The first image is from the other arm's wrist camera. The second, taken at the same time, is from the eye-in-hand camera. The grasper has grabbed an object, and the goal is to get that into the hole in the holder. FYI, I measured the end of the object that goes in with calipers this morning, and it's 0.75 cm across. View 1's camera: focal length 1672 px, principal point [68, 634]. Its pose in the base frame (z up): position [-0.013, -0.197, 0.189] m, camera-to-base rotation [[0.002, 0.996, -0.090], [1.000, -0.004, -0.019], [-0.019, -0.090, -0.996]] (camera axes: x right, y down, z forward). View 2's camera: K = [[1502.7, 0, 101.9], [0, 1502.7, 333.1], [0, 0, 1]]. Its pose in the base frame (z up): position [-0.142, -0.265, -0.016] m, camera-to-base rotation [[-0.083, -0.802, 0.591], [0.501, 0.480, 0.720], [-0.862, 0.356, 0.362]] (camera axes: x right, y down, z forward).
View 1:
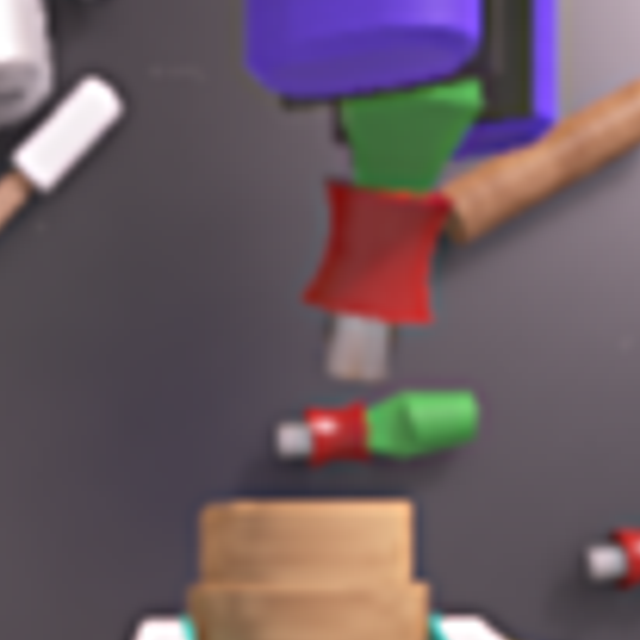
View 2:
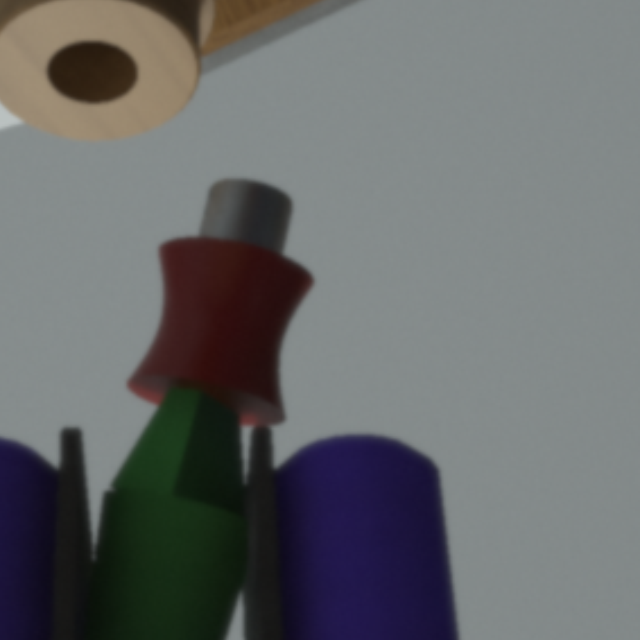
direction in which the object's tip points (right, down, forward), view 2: [0.23, -0.94, 0.26]
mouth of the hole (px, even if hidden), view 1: [305, 506]
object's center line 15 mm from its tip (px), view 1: [382, 228]
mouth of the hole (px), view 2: [92, 72]
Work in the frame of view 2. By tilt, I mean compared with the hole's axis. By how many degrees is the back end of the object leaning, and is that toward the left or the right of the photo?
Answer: 13°, toward the left.
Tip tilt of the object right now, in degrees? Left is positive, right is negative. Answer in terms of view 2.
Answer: -13°
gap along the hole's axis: 14.6 mm
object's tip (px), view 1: [352, 372]
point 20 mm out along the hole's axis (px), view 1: [305, 301]
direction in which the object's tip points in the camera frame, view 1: [-0.14, 0.92, 0.36]
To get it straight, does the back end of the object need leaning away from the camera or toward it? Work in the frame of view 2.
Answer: Toward the camera
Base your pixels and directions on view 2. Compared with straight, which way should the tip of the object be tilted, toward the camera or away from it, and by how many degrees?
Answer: Away from the camera, 17°
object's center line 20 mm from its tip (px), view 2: [202, 415]
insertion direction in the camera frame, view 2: [0.03, -0.84, 0.55]
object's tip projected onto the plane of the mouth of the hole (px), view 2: [247, 70]
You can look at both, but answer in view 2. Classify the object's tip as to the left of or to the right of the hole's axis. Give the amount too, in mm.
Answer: 14.3 mm right
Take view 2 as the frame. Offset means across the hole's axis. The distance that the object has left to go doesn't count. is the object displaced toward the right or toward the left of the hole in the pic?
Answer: toward the right
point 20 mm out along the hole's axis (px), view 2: [85, 247]
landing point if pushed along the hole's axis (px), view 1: [353, 511]
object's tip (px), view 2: [251, 195]
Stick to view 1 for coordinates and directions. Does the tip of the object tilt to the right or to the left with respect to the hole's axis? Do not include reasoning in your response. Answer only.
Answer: left
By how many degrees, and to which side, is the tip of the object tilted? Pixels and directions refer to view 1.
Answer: 11° to the left
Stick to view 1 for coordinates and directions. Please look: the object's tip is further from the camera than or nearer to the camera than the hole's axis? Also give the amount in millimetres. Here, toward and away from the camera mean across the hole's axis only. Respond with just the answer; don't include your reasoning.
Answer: 13.5 mm further
